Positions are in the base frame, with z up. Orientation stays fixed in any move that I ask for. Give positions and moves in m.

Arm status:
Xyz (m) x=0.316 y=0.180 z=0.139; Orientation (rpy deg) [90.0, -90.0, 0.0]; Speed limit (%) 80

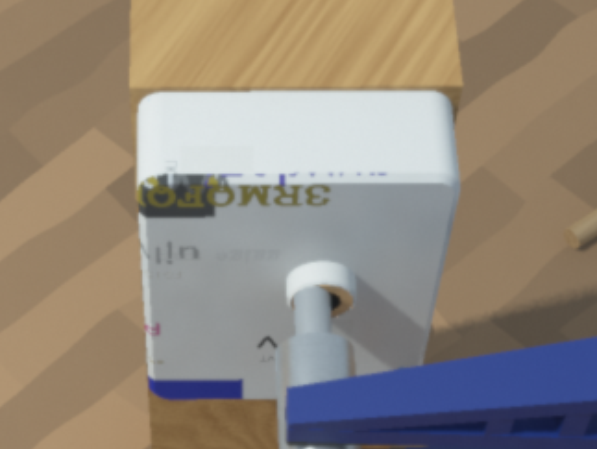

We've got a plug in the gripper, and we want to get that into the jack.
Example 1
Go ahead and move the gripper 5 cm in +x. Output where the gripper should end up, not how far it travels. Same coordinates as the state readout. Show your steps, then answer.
Now at x=0.316 y=0.180 z=0.139
Move by x=0.050 y=0.000 z=0.000
x: 0.316 + 0.050 = 0.366
y: 0.180 + 0.000 = 0.180
z: 0.139 + 0.000 = 0.139
Final answer: x=0.366 y=0.180 z=0.139
